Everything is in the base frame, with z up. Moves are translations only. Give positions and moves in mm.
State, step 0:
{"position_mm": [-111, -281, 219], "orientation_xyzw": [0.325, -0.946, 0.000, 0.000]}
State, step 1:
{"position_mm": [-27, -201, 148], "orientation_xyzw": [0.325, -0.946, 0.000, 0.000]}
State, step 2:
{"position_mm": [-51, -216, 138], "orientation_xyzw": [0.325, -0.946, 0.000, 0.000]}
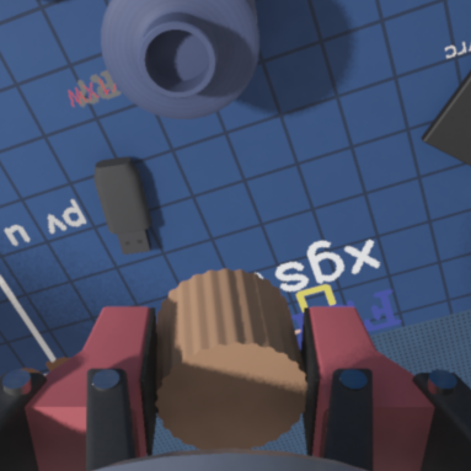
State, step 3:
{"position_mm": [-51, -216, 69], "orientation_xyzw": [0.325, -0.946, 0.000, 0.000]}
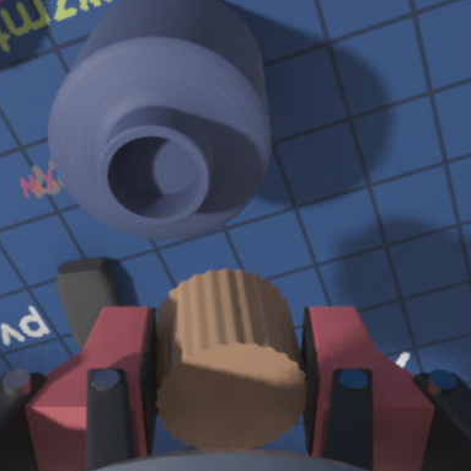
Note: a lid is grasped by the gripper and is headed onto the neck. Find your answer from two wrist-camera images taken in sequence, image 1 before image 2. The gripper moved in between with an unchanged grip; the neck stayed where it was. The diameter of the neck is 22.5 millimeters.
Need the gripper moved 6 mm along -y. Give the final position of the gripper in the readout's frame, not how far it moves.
[-51, -222, 69]
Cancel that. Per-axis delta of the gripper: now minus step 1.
[-24, -15, -79]
